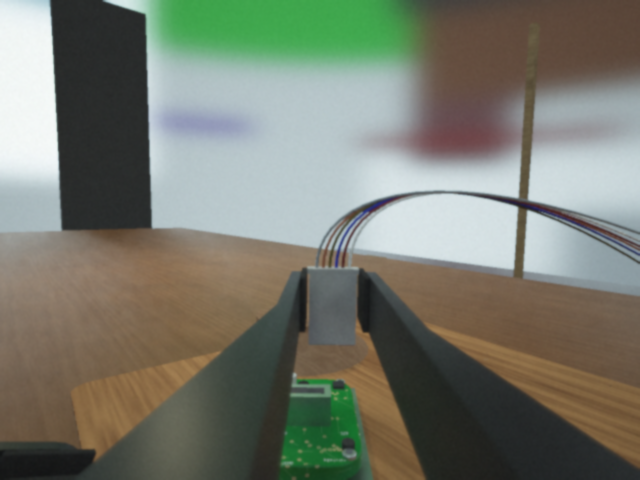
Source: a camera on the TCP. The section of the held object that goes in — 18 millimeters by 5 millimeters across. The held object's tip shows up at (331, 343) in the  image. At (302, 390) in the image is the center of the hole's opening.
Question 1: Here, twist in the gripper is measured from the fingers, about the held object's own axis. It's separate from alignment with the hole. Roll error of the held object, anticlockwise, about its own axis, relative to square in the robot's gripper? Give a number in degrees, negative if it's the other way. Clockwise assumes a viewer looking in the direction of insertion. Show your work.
Across its tip, its midline runs from (308, 342) to (354, 343)
Square in the fingers, that would run from (308, 342) to (354, 343)
So it's rolled about 0°
=> 0
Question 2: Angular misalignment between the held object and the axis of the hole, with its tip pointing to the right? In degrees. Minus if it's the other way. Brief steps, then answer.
Tip at (331, 343)
20 mm back along its center line: (332, 292)
If it were straight, that would be at (332, 292)
The difference has a component of 0.0 px to the left
At about 2.59 px/mm, that's 0.0 / 2.59 = 0.0 mm
Its back end leans asin(0.0 / 20) = 0° that way
=> 0
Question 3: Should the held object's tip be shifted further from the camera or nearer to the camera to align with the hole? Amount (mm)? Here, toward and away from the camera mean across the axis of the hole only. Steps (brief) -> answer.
Tip at (331, 343), hole at (302, 390)
Gap along the axis ≈ 25.6 mm
Pushed straight in, it lands at (330, 405)
Its miss has a component of 14.9 px nearer to the camera
Scale that way ≈ 1.22 px/mm
Offset = 14.9 / 1.22 = 12.2 mm
=> further, 12.2 mm
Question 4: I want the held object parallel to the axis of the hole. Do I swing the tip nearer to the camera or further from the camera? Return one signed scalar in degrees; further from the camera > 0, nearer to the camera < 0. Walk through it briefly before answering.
If it were straight, the held object would be seen about 70° from end-on
It's seen about 70° from end-on
Its back end leans 70 - 70 = 0°
=> 0
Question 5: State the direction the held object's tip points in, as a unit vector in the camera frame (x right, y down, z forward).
[-0.01, 1.00, 0.10]
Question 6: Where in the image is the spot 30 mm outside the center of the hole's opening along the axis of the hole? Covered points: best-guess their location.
(303, 322)
